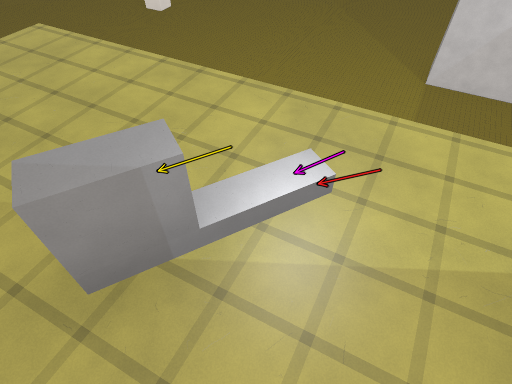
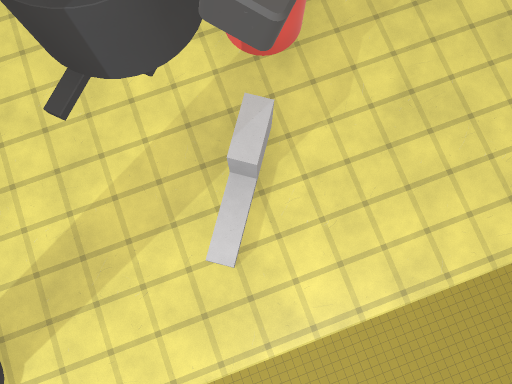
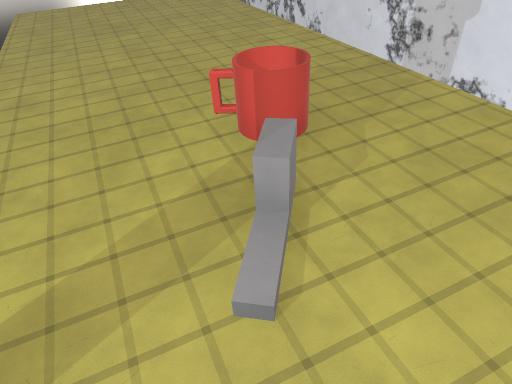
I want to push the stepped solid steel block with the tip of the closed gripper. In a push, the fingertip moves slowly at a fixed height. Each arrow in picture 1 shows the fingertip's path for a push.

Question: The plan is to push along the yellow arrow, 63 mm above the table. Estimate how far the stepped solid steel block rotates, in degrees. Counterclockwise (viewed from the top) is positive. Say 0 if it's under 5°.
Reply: -11

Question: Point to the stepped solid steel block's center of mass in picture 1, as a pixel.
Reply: (165, 205)
